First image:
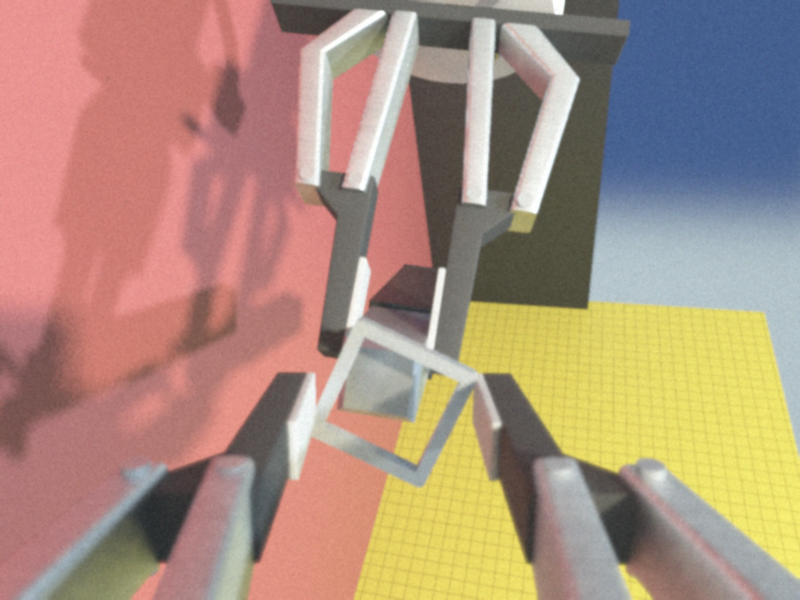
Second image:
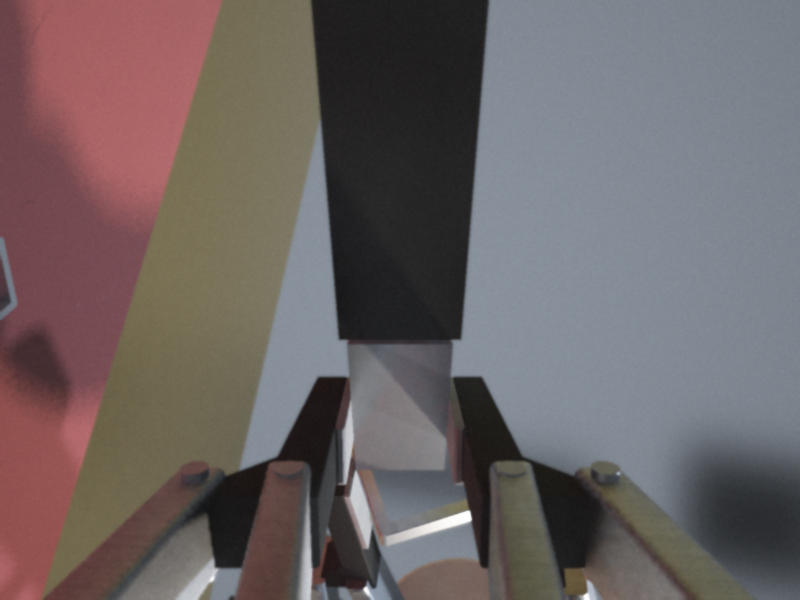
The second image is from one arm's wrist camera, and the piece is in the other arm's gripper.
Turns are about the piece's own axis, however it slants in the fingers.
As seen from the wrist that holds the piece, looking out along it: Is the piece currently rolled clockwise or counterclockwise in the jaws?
Clockwise
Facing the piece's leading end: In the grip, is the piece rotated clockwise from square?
No
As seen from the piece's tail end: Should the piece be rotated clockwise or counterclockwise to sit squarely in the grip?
Counterclockwise
